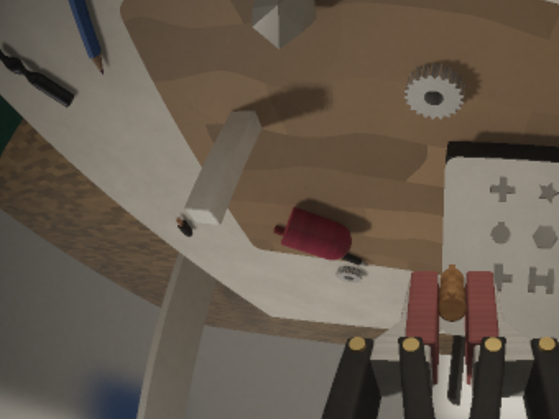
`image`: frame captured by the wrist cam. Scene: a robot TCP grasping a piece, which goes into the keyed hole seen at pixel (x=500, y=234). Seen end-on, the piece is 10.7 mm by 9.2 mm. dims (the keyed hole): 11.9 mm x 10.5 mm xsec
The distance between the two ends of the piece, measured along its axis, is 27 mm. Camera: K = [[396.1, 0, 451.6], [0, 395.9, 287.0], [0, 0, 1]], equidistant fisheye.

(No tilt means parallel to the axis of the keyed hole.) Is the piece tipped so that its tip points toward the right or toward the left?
Its tip points toward the left.
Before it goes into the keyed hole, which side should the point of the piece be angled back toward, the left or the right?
It should be angled back toward the right.
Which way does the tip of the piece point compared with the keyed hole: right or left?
Left
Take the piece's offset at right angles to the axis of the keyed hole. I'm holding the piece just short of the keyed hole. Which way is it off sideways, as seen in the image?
Left.
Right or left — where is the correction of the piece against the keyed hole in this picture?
Right
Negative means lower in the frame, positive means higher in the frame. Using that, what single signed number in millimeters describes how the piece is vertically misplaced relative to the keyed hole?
-7.7 mm
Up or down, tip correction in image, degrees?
Down 5°
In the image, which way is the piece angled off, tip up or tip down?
Tip up
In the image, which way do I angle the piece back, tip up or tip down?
Tip down
